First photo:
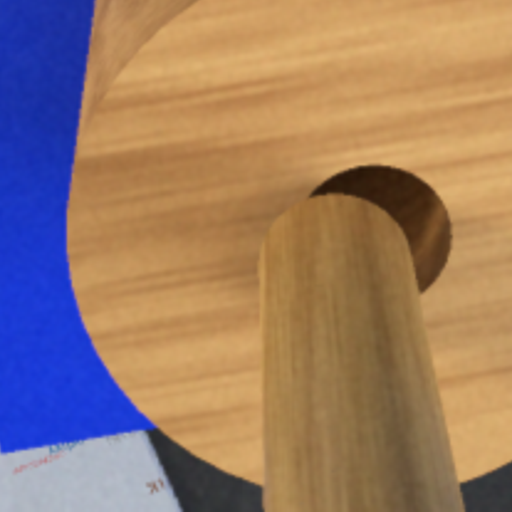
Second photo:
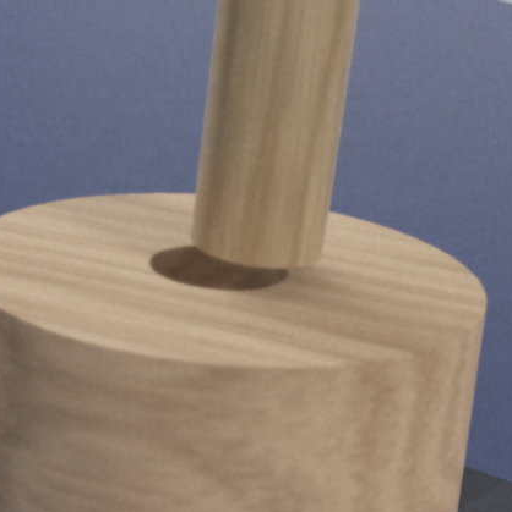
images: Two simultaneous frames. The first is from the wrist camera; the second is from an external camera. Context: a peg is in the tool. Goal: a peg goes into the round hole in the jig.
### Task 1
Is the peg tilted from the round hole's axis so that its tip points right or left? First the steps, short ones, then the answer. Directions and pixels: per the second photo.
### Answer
Tip at [256, 244]
20 mm back along its center line: [280, 62]
If it were straight, that would be at [274, 60]
The difference has a component of 6.7 px right
At about 9.7 px/mm, that's 6.7 / 9.7 = 0.7 mm
Its back end leans asin(0.7 / 20) = 2° that way, so its tip points left
Answer: left
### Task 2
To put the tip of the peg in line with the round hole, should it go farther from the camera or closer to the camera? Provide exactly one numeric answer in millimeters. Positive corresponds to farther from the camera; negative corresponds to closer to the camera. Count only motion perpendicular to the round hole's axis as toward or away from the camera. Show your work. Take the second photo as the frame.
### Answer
The second photo: tip at [256, 244], round hole at [218, 267]
The first photo: tip at [335, 264], round hole at [372, 238]
Let g be the gap along the axis, d the offset away from the second photo's camera, and s the offset to the right in the second photo
s ≈ 3.9 mm
In the second photo it looks 2.8 mm out along the axis: 0.95 g + 0.31 d = 2.8
In the first photo it looks 1.5 mm out along the axis: 0.47 g + 0.84 d + 0.25 s = 1.5
Solving: g = 3.4 mm, d = -1.3 mm
Answer: 1.3
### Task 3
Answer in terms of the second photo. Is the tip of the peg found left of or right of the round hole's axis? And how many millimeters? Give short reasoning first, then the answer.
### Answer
Tip at [256, 244], round hole at [218, 267]
Gap along the axis ≈ 3.3 mm
Pushed straight in, it lands at [254, 274]
Its miss has a component of 35.8 px right
Scale that way ≈ 9.29 px/mm
Offset = 35.8 / 9.29 = 3.9 mm
Answer: 3.9 mm right
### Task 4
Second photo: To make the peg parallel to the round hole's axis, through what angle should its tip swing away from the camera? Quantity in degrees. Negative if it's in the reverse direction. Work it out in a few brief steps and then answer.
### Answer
Tip at [256, 244]
20 mm back along its center line: [280, 62]
If it were straight, that would be at [274, 60]
The difference has a component of 1.0 px closer to the camera
At about 2.08 px/mm, that's 1.0 / 2.08 = 0.5 mm
Its back end leans asin(0.5 / 20) = 1° that way, so its tip points farther from the camera
Answer: -1
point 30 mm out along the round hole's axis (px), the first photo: [419, 424]
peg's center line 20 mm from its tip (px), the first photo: [348, 385]
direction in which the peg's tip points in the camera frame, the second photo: [-0.13, 0.92, 0.38]
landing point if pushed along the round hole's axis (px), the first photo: [331, 247]
